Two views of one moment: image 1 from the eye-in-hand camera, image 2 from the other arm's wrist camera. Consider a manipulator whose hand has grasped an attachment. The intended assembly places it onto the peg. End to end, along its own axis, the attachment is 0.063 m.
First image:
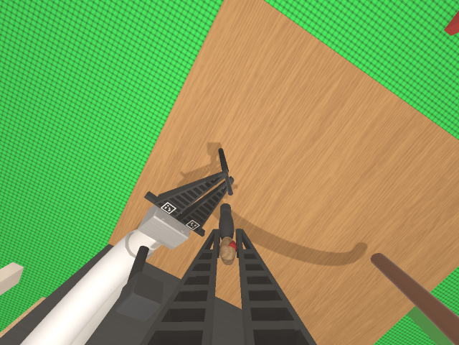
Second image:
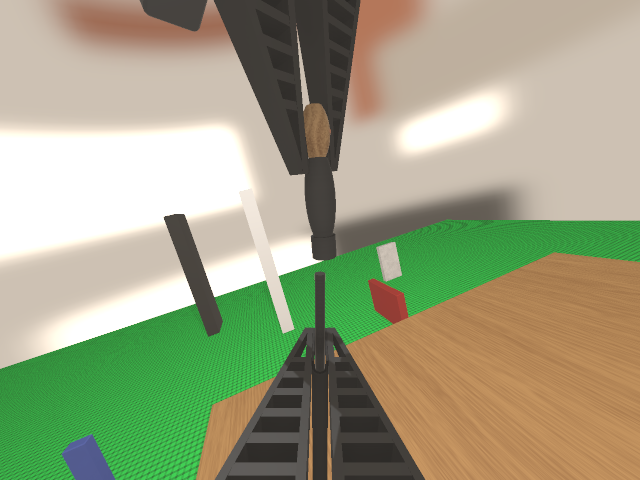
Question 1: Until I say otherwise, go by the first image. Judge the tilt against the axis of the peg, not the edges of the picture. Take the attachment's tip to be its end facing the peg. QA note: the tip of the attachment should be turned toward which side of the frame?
Left

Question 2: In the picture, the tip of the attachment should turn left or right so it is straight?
left

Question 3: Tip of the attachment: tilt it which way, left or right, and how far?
3.2° to the left

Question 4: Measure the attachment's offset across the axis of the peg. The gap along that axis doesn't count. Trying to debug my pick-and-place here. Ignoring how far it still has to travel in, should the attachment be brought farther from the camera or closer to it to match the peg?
Closer

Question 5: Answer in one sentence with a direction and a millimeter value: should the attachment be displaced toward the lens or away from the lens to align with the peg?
It should be displaced 8 mm toward the lens.

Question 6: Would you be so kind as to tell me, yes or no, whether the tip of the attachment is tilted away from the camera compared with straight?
Yes

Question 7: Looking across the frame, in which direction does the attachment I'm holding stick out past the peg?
To the left.

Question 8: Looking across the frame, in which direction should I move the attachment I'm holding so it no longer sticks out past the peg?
To the right.
